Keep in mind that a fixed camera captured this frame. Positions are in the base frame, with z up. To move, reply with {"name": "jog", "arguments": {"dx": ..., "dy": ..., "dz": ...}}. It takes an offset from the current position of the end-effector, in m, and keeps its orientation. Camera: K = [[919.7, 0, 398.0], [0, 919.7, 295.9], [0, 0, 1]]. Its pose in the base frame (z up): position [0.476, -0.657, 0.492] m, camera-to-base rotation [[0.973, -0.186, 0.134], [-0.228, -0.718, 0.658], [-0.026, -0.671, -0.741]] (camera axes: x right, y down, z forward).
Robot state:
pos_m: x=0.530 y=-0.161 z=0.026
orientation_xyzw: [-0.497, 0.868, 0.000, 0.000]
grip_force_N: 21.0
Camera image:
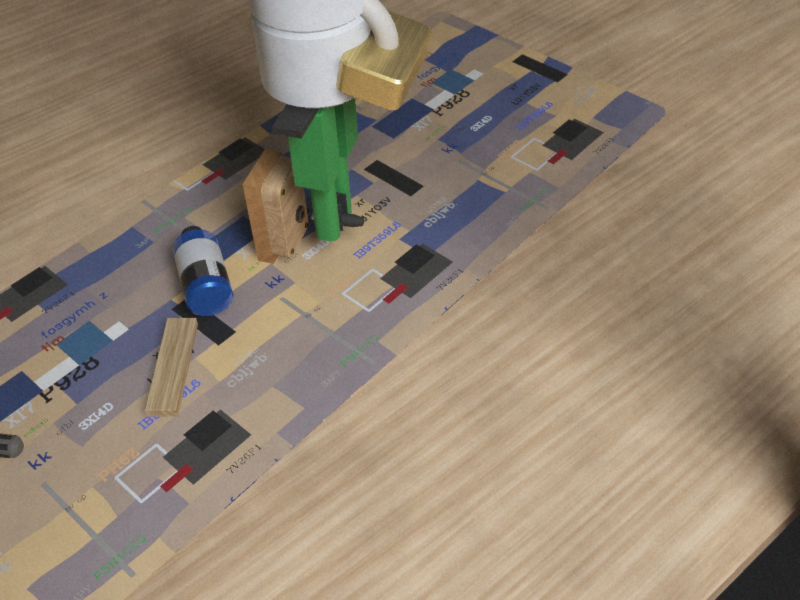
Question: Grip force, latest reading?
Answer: 21.0 N
